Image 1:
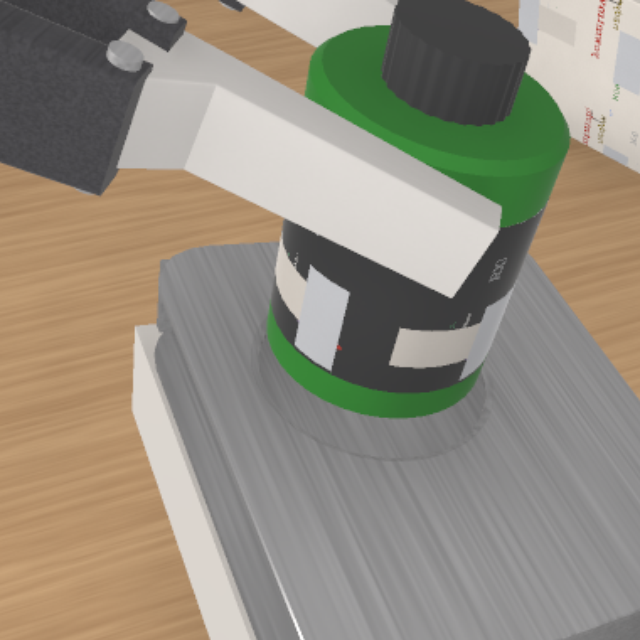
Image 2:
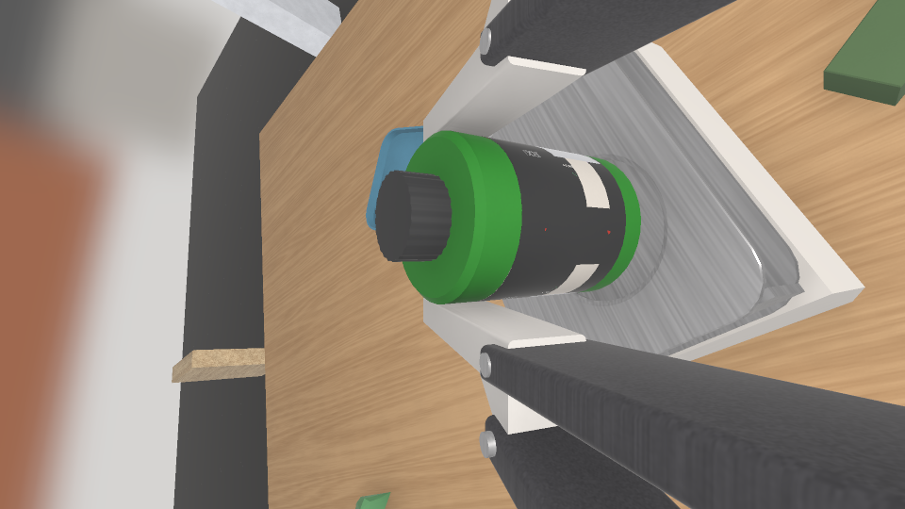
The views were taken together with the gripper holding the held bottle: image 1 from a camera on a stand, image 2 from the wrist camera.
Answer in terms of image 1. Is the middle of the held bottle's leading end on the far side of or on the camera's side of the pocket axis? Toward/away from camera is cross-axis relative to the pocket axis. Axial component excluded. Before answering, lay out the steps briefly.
Image 1: leading end at [375, 344], pocket at [377, 367]
Image 2: leading end at [582, 225], pocket at [593, 230]
Let g be the gap along the axis, d the offset away from image 1's camera, and s the offset to the right in image 1
s ≈ -1.8 mm
In image 1 it looks 5.1 mm out along the axis: 0.74 g + 0.67 d = 5.1
In image 2 it looks -2.0 mm across the axis (down is positive): 1.0 d + 0.04 s = -2.0
Solving: g = 8.6 mm, d = -1.9 mm
Answer: camera's side

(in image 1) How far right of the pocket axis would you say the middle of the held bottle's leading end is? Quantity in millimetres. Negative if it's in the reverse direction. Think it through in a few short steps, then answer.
Leading end at [375, 344], pocket at [377, 367]
Gap along the axis ≈ 8.7 mm
Pushed straight in, it lands at [368, 370]
Its miss has a component of 7.5 px left
Scale that way ≈ 4.11 px/mm
Offset = 7.5 / 4.11 = 1.8 mm
Answer: -1.8
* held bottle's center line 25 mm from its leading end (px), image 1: [398, 262]
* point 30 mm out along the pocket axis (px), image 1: [404, 272]
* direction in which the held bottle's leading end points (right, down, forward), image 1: [-0.31, 0.68, 0.67]
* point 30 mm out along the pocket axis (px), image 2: [539, 228]
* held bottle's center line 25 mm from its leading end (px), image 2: [535, 222]
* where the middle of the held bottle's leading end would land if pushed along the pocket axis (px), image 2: [597, 225]

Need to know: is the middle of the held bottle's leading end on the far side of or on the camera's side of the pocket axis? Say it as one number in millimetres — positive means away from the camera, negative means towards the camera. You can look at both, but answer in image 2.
-1.7

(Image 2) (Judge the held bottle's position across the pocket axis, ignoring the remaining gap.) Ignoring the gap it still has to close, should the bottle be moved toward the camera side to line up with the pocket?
No
